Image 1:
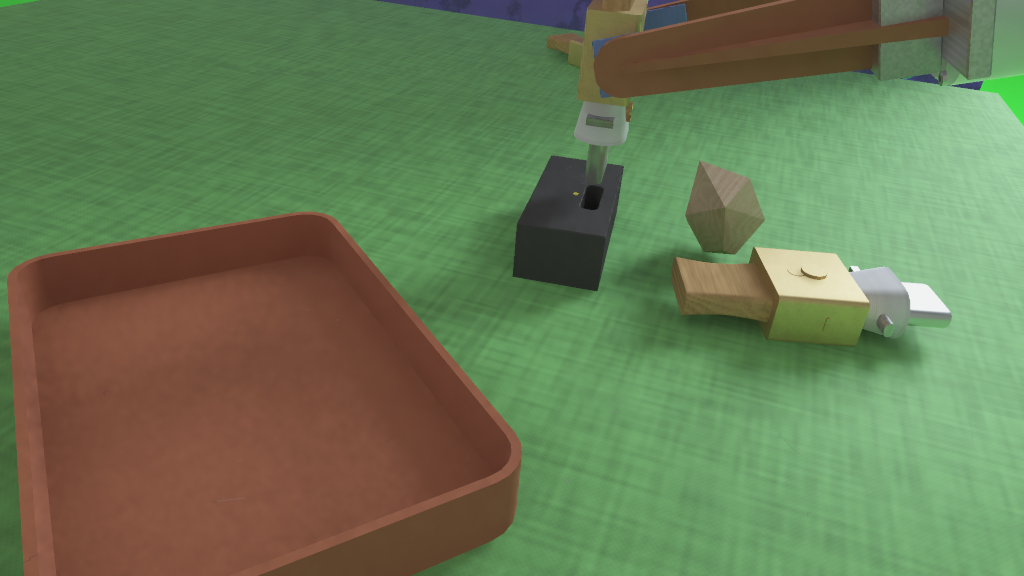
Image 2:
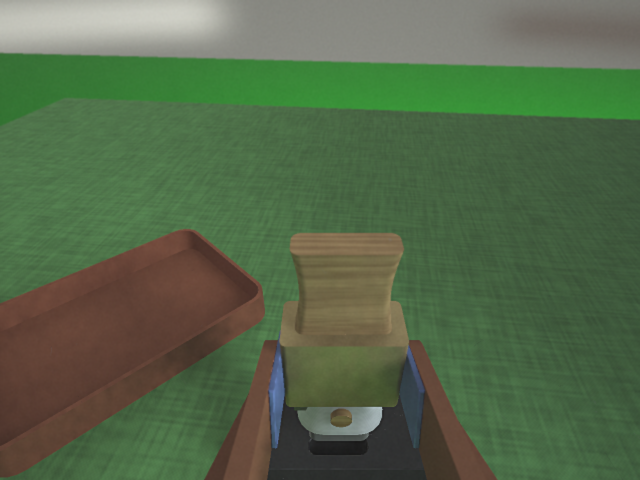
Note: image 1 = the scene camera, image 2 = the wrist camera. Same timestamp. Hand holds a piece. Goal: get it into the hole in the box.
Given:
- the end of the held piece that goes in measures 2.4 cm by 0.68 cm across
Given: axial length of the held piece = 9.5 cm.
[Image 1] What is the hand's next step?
It's lined up and straight, so guide it straight in.

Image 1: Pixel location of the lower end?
(595, 173)

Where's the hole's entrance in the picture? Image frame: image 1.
(592, 196)

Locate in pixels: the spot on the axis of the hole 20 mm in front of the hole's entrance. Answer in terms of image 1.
(598, 150)

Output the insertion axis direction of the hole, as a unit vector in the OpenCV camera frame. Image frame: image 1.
[-0.07, 0.85, 0.52]

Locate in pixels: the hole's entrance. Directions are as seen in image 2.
(338, 445)

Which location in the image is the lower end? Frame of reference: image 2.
(338, 432)

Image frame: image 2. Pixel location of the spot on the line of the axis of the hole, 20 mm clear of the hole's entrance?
(339, 419)

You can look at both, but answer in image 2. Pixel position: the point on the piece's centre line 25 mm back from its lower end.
(340, 397)

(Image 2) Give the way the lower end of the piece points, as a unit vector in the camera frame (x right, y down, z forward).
[0.00, 0.81, 0.58]

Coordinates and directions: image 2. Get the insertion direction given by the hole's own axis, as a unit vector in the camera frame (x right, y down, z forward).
[0.00, 0.81, 0.58]

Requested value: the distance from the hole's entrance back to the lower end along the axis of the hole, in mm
10.4 mm

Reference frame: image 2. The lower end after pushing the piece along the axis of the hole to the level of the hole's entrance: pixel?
(338, 445)

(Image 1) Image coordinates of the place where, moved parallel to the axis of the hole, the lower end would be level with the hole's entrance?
(592, 197)
